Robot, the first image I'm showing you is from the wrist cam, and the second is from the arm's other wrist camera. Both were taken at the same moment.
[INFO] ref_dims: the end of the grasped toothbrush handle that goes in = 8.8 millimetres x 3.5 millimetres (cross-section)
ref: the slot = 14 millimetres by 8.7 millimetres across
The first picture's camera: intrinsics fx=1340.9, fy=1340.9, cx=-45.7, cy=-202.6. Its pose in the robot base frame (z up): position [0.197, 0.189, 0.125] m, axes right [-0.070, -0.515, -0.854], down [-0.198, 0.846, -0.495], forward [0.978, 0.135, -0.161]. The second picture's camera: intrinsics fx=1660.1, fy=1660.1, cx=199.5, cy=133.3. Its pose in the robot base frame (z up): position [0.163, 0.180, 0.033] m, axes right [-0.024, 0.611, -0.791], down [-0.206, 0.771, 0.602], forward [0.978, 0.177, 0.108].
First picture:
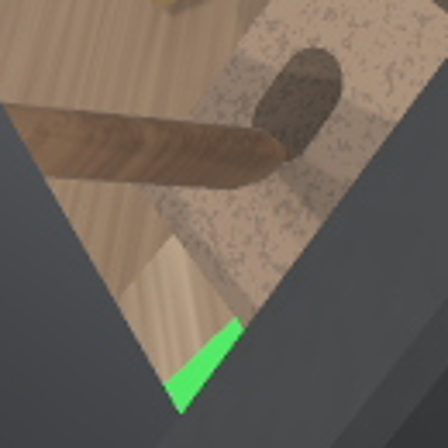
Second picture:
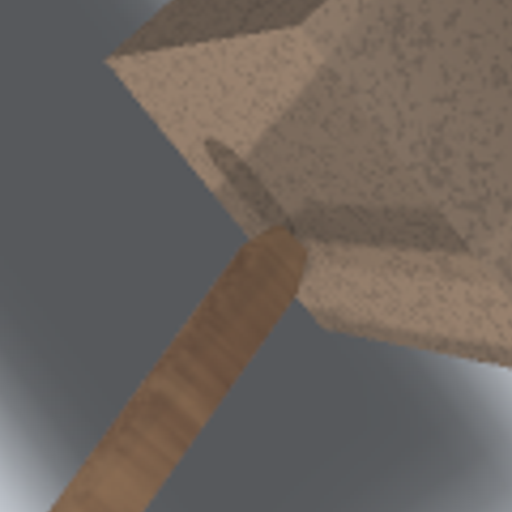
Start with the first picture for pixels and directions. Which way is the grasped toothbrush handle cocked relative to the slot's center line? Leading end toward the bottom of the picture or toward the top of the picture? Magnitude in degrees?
Up, 9°
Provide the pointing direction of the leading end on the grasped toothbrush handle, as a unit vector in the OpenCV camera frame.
[0.84, 0.20, 0.51]
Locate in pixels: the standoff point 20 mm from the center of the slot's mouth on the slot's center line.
(174, 60)
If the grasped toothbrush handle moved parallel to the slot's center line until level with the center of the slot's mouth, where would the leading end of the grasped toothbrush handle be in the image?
(274, 162)
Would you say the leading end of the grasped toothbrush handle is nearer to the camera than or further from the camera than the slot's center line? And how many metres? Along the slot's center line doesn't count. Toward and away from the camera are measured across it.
Further, 0.0007 m
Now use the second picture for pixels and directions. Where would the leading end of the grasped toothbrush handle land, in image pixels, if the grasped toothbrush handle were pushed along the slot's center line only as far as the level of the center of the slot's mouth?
(295, 235)
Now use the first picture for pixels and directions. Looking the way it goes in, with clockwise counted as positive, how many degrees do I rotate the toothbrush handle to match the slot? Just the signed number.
-16
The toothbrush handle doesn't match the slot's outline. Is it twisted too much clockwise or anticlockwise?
clockwise
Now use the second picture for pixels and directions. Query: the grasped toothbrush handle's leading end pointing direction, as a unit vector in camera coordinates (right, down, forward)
[0.58, -0.77, 0.26]
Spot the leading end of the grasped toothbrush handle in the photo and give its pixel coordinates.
(291, 239)
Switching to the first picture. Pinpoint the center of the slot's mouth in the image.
(296, 104)
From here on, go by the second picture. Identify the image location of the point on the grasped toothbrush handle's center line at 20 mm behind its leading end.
(180, 394)
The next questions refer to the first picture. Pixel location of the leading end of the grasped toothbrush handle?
(271, 161)
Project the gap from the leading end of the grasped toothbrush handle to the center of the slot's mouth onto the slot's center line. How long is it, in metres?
0.0006 m
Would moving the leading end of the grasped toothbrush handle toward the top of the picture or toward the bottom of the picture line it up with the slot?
Up
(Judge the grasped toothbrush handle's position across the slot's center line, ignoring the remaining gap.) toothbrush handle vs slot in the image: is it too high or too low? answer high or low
low
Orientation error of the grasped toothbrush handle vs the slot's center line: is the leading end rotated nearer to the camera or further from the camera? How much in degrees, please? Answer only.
Nearer, 4°
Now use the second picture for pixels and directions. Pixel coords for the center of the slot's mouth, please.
(250, 188)
